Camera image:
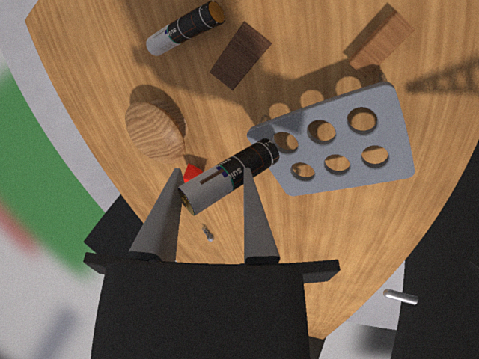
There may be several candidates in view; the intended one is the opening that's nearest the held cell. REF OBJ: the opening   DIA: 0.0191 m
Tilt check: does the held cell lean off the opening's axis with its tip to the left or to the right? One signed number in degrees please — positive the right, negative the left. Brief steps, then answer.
Tip at [269, 150]
50 mm back along its center line: [207, 188]
If it were straight, that would be at [239, 208]
The difference has a component of 39.0 px to the left
At about 1.81 px/mm, that's 39.0 / 1.81 = 21.5 mm
Its back end leans asin(21.5 / 50) = 25° that way, so its tip points to the right
Answer: +25

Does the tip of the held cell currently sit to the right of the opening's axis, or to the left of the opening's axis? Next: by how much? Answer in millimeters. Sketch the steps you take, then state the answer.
Tip at [269, 150], opening at [284, 143]
Gap along the axis ≈ 11.9 mm
Pushed straight in, it lands at [275, 140]
Its miss has a component of 10.1 px to the left
Scale that way ≈ 1.44 px/mm
Offset = 10.1 / 1.44 = 7.0 mm
Answer: 7.0 mm left

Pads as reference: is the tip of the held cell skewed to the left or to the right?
right

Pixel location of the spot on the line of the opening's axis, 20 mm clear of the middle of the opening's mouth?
[276, 162]

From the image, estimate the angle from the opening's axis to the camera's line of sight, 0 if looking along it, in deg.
41

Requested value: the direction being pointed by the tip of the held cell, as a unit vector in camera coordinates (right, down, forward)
[0.76, -0.49, 0.42]
